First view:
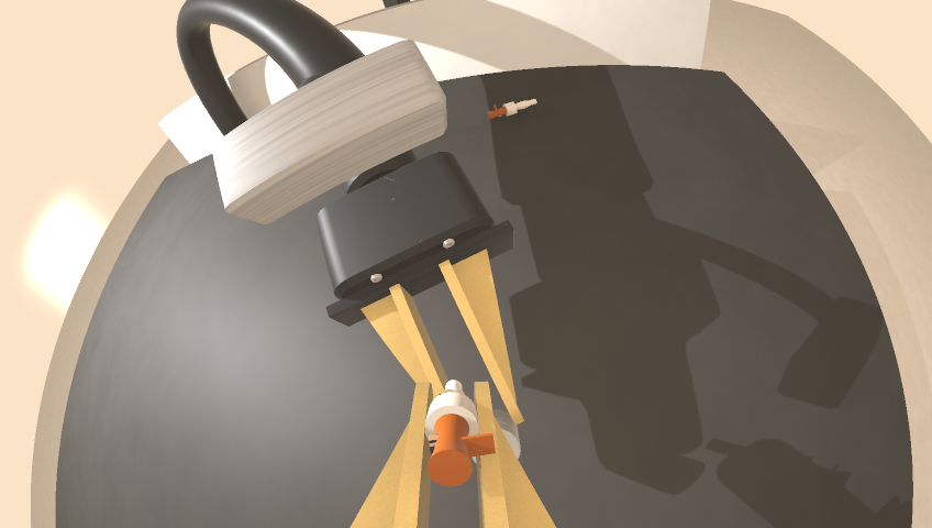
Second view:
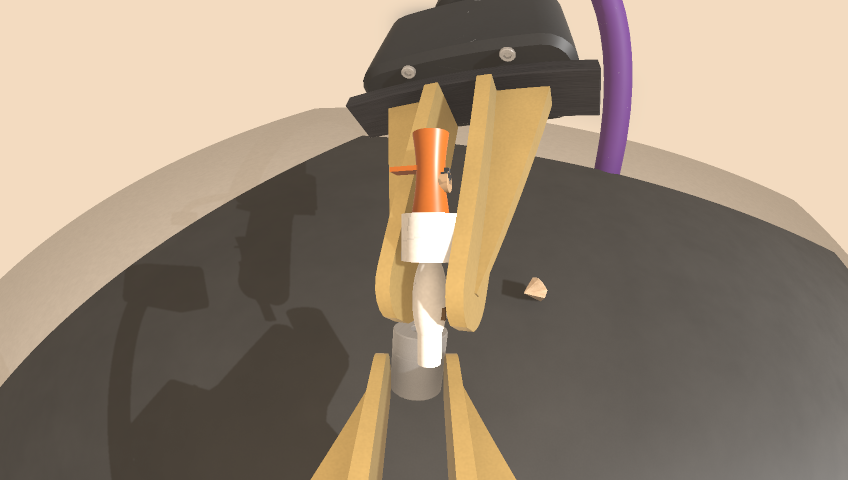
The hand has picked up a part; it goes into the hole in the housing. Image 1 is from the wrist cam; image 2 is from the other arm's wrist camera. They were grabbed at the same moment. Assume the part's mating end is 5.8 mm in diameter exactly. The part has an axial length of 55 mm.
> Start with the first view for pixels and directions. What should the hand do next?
Tilt the part's rear end 6.3° to the left, pivoting on its tip. Move the part 18.5 mm to the right and 23.4 mm further from the camera. Then slide it straight in.
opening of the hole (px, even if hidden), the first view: [495, 451]
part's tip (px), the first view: [453, 387]
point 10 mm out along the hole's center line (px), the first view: [495, 463]
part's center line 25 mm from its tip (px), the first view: [452, 413]
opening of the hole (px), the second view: [420, 328]
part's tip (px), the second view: [429, 363]
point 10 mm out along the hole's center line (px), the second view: [423, 300]
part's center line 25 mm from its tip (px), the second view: [430, 261]
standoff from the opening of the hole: 3.2 mm
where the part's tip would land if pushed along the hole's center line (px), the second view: [428, 374]
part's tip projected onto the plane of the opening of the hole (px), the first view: [454, 385]
